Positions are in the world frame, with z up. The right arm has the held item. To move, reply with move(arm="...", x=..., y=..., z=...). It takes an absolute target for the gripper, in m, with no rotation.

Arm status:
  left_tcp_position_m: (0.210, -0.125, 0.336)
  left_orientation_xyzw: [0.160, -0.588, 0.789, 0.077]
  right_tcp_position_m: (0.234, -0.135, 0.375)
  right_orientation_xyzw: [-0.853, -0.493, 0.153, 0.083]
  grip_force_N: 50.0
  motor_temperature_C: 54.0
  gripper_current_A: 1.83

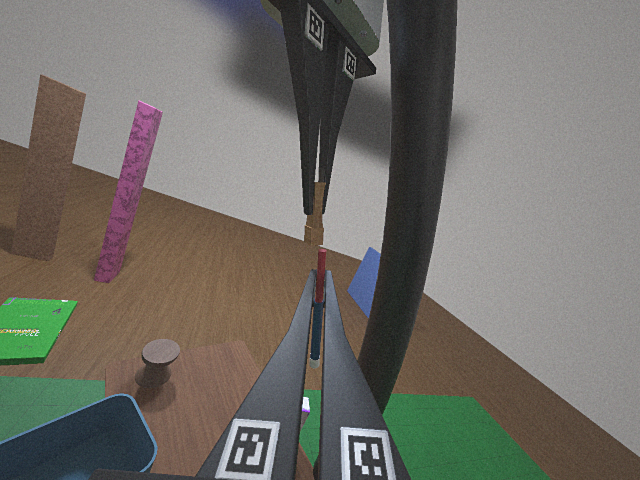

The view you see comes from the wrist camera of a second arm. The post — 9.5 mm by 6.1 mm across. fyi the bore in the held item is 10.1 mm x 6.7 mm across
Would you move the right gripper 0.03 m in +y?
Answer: move(arm="right", x=0.234, y=-0.105, z=0.375)
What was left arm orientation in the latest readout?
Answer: [0.160, -0.588, 0.789, 0.077]
